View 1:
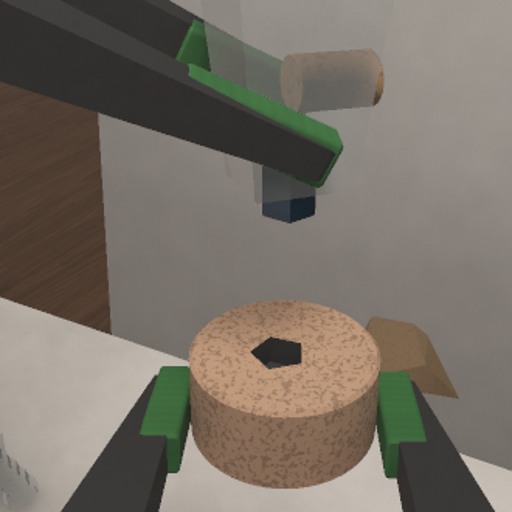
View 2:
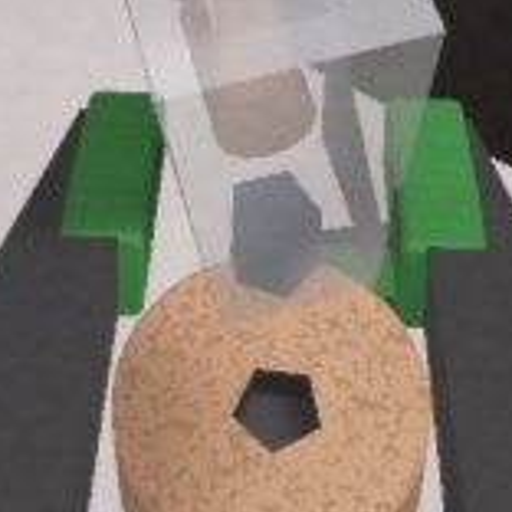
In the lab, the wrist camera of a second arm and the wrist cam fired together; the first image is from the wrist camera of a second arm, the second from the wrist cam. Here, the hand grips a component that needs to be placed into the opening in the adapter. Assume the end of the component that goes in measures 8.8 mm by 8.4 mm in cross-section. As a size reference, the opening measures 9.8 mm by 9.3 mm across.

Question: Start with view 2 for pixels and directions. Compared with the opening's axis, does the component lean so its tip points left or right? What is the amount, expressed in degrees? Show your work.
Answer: Tip at [275, 259]
30 mm back along its center line: [263, 70]
If it were straight, that would be at [279, 72]
The difference has a component of 16.5 px left
At about 11.74 px/mm, that's 16.5 / 11.74 = 1.4 mm
Its rear end leans asin(1.4 / 30) = 3° that way, so its tip points right
So: 3° right
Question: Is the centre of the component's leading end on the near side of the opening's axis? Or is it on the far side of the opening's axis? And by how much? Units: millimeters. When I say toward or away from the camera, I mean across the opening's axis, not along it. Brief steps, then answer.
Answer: View 2: tip at [275, 259], opening at [277, 407]
View 1: tip at [287, 212], opening at [278, 352]
Let g be the gap along the axis, d the offset away from view 2's camera, and s the offset to the right in view 2
s ≈ -0.6 mm
In view 2 it looks 13.3 mm out along the axis: 0.44 g + 0.9 d = 13.3
In view 1 it looks 22.9 mm out along the axis: 0.81 g + 0.05 d - 0.59 s = 22.9
Solving: g = 27.8 mm, d = 1.2 mm
So: 1.2 mm to the far side
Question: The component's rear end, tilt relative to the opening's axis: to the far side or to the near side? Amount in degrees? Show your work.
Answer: If it were straight, the component would be seen about 31° from end-on
It's seen about 31° from end-on
Its rear end leans 31 - 31 = 0°
So: 0°
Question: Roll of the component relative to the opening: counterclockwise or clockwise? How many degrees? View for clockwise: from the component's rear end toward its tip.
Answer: 23° counterclockwise
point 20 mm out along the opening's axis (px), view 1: [280, 255]
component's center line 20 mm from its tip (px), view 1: [290, 96]
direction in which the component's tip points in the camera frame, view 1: [-0.02, 0.93, 0.37]
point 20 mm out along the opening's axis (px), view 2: [280, 312]
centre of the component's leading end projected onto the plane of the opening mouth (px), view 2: [272, 396]
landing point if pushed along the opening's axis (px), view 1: [284, 350]
